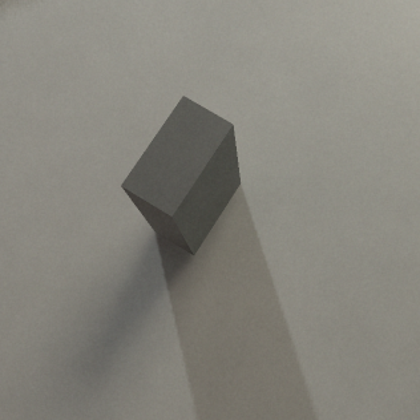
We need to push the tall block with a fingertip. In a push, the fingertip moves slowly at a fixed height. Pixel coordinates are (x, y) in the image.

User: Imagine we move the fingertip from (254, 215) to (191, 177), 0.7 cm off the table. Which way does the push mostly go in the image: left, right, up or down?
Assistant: left

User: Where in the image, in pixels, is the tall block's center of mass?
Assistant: (189, 184)

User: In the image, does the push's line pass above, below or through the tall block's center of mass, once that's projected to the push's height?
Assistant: Above it

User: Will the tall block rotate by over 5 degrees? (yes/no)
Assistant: yes
